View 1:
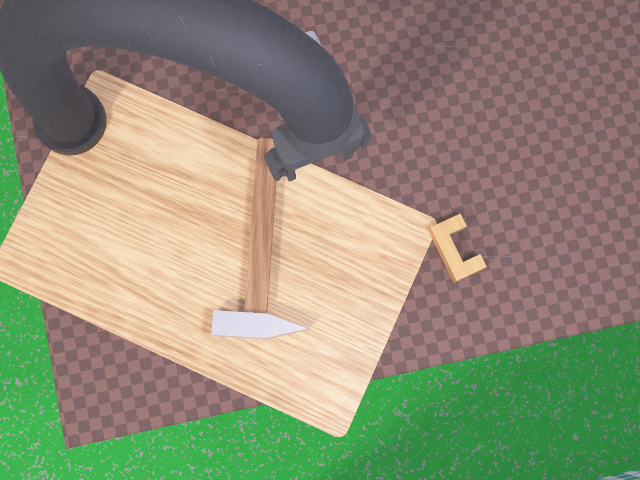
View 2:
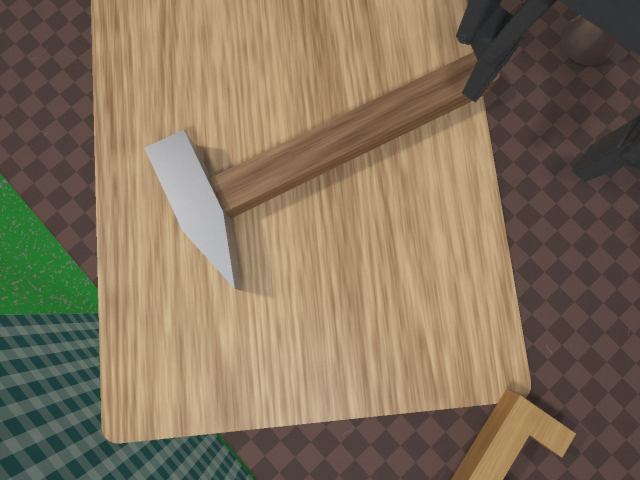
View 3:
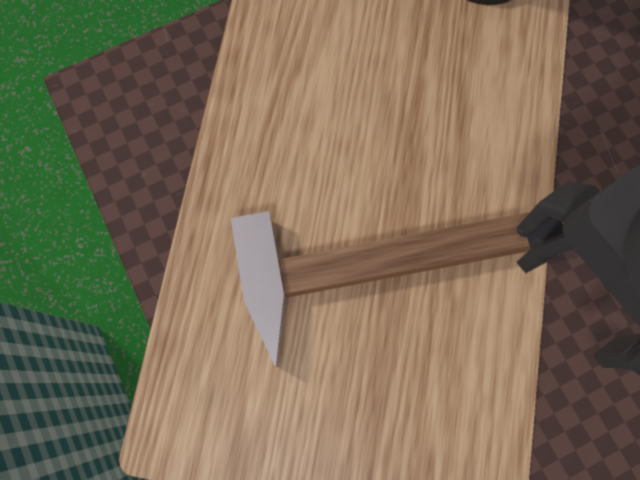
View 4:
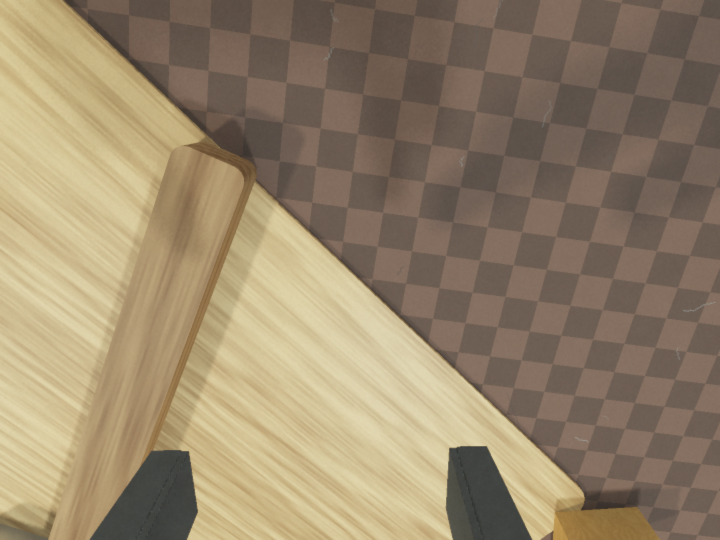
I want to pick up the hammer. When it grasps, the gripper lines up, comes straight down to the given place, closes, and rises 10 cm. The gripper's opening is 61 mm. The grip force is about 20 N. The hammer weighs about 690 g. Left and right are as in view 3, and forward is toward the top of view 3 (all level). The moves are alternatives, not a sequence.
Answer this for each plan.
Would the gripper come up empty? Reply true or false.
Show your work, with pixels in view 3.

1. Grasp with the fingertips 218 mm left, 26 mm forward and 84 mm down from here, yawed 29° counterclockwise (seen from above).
Open fingertips: (200, 269) and (271, 302)
Their height above the table: 13 mm
Way in: a finger hits the hammer at (274, 289).
Answer: true

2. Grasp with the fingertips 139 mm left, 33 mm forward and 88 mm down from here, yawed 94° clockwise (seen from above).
Open fingertips: (305, 297) and (371, 257)
Their height above the table: 9 mm
Way in: a finger hits the hammer at (380, 262).
Answer: true
